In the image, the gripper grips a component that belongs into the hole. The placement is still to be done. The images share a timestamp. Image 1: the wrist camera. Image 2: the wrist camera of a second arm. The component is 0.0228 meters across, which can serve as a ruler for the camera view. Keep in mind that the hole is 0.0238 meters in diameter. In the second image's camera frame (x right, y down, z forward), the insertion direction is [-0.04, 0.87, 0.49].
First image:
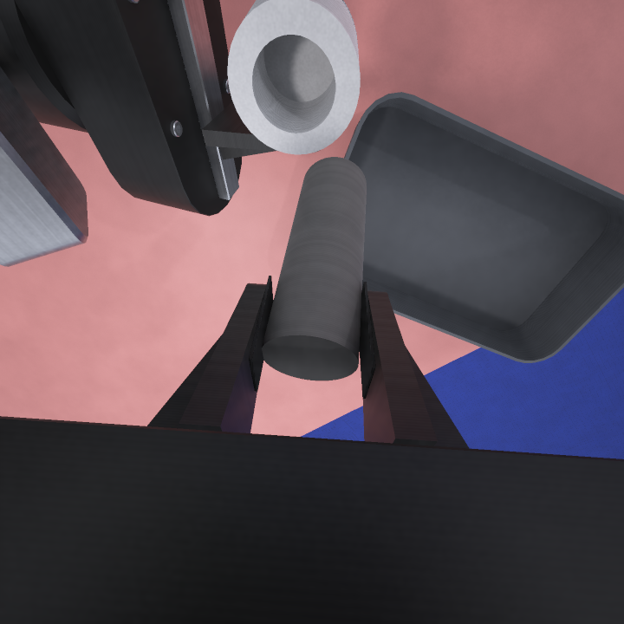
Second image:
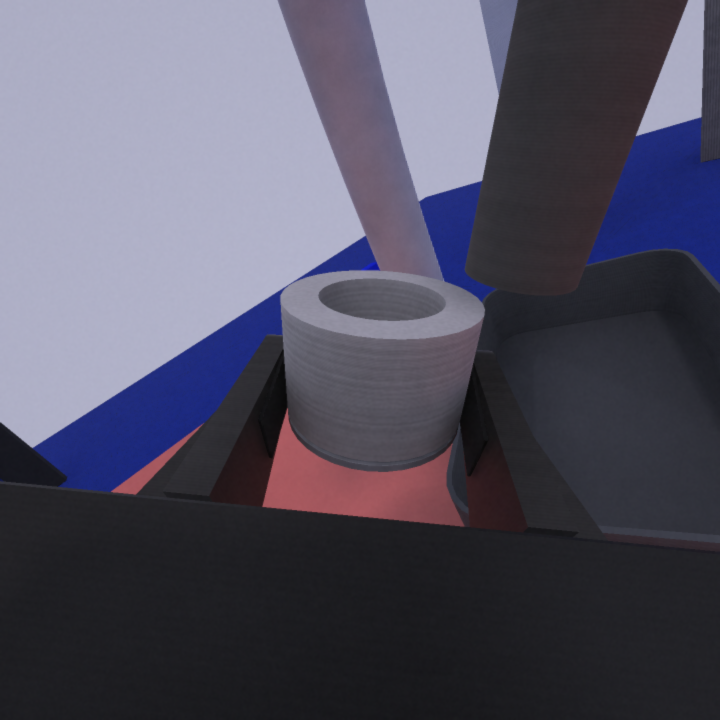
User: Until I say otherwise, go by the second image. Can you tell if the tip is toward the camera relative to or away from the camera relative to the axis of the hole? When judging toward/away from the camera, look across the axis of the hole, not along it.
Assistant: Away

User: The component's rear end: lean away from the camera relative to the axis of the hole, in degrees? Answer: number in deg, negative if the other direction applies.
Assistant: -4
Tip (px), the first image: [334, 188]
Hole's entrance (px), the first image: [293, 89]
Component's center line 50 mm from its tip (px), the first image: [318, 297]
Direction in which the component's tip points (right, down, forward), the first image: [0.13, -0.82, 0.56]
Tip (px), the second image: [518, 275]
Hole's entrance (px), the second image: [381, 296]
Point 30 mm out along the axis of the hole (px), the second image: [397, 99]
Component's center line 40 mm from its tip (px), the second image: [591, 21]
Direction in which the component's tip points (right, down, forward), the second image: [-0.03, 0.84, 0.55]
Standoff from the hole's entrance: 2.2 mm
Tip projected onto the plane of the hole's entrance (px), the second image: [516, 285]
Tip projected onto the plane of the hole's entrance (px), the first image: [334, 184]
